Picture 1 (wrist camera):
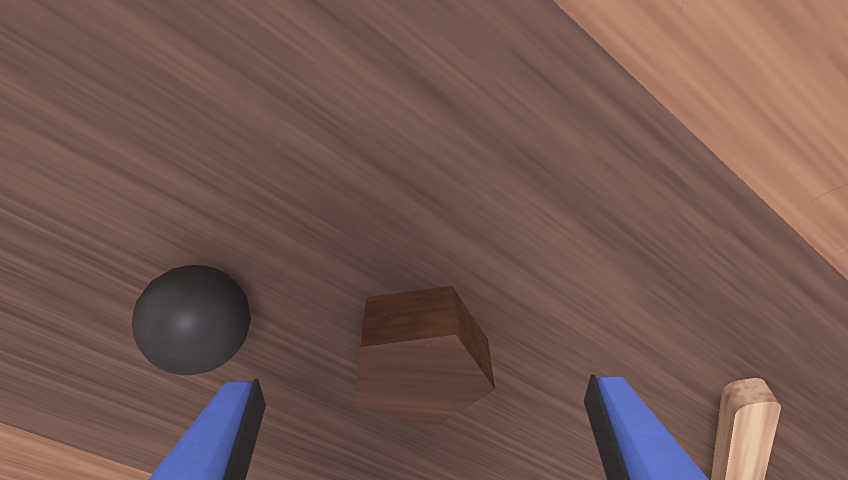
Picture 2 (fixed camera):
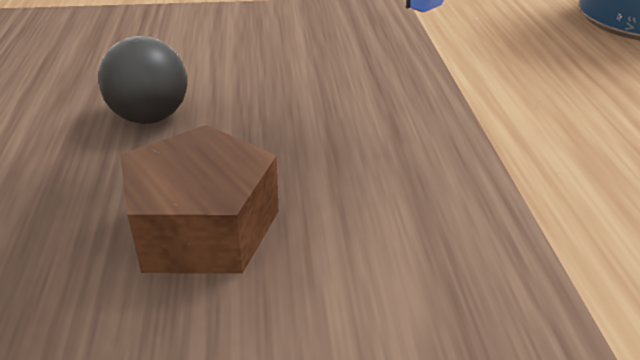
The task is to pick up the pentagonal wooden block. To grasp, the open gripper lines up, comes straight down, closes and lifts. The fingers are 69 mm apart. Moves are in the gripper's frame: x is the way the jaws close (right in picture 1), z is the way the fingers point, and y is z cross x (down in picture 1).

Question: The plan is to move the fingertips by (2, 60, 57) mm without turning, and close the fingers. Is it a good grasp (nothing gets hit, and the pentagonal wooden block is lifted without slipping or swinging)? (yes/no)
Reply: yes

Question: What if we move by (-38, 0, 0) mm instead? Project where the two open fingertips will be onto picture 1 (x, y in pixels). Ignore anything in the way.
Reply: (82, 393) and (406, 390)

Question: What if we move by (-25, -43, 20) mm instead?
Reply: (120, 169) and (472, 165)

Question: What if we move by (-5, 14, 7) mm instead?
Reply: (260, 405) and (550, 402)

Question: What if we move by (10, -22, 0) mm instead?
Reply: (294, 315) and (661, 311)

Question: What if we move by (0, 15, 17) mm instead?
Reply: (290, 373) and (559, 370)

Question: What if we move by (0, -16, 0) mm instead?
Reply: (246, 339) and (601, 334)
